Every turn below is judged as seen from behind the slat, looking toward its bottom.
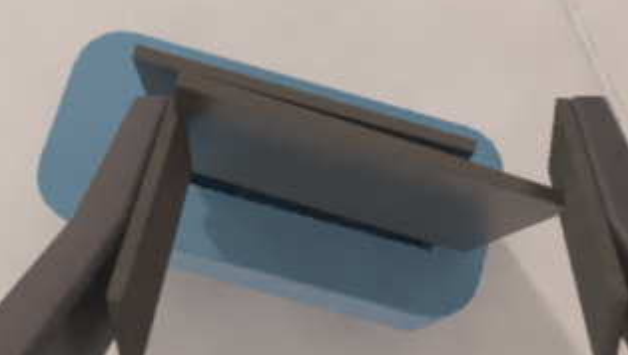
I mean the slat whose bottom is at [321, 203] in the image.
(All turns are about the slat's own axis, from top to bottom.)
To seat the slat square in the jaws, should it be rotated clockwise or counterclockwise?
Counterclockwise
